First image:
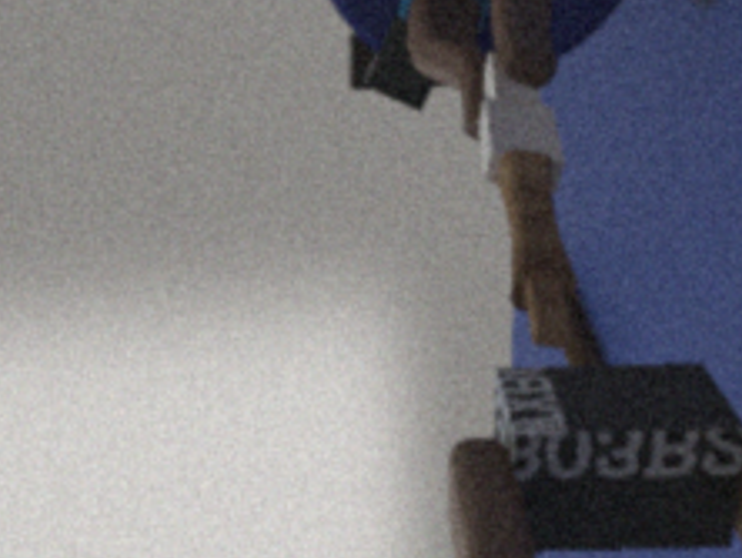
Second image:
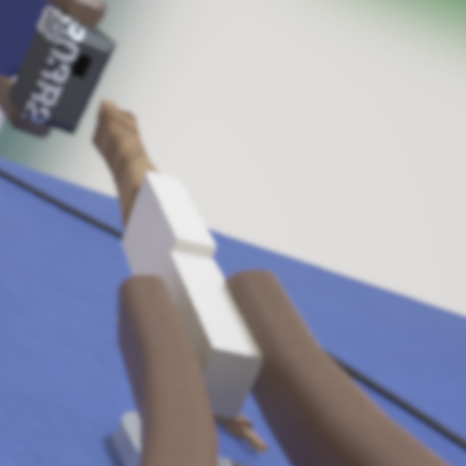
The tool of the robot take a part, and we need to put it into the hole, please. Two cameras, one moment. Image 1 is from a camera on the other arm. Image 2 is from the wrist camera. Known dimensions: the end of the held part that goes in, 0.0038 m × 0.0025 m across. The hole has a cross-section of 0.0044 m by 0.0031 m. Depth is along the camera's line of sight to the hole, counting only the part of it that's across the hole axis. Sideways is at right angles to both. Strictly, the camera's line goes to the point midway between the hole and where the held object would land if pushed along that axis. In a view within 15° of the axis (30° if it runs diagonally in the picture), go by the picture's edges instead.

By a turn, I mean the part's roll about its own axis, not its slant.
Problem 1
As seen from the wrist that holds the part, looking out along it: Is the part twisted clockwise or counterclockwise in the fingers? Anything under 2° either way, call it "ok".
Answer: Clockwise
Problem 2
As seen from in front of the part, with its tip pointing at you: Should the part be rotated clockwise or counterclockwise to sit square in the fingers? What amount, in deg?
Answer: 17° clockwise
